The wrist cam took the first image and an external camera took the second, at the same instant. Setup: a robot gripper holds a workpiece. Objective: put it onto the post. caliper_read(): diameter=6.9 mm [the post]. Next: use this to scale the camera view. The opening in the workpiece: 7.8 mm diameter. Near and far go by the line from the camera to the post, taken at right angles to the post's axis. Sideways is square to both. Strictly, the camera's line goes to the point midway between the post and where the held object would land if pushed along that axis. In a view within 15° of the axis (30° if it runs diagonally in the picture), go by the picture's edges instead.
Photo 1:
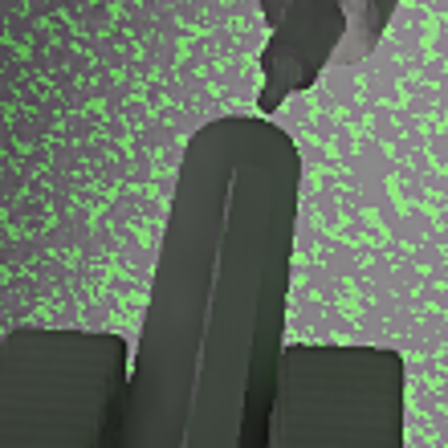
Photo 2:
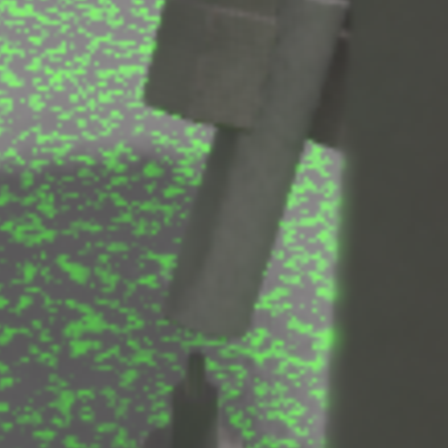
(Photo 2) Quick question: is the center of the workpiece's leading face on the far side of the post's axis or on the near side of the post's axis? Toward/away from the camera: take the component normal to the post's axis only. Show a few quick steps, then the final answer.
Photo 2: leading end at (202, 325), post at (196, 355)
Photo 1: leading end at (242, 163), post at (265, 105)
Let g be the gap along the axis, d the offset away from photo 2's camera, and s the offset to the right in photo 2
s ≈ 0.7 mm
In photo 2 it looks 3.9 mm out along the axis: 0.89 g + 0.46 d = 3.9
In photo 1 it looks 5.4 mm out along the axis: 0.78 g - 0.63 d - 0.03 s = 5.4
Solving: g = 5.4 mm, d = -1.9 mm
Answer: near side
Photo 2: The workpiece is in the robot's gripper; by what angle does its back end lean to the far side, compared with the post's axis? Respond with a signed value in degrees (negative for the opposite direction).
14
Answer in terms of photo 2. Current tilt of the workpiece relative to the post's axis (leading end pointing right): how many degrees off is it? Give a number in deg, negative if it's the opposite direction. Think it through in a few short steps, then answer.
Leading end at (202, 325)
30 mm back along its center line: (271, 99)
If it were straight, that would be at (211, 107)
The difference has a component of 60.3 px right
At about 8.06 px/mm, that's 60.3 / 8.06 = 7.5 mm
Its back end leans asin(7.5 / 30) = 14° that way, so its leading end points left
Answer: -14
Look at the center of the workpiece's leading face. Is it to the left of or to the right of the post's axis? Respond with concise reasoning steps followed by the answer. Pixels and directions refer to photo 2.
Leading end at (202, 325), post at (196, 355)
Gap along the axis ≈ 5.4 mm
Pushed straight on, it lands at (201, 362)
Its miss has a component of 5.3 px right
Scale that way ≈ 7.79 px/mm
Offset = 5.3 / 7.79 = 0.7 mm
Answer: right
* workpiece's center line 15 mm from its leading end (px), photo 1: (220, 288)
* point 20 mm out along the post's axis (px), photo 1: (168, 276)
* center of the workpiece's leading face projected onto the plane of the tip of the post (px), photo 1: (265, 121)
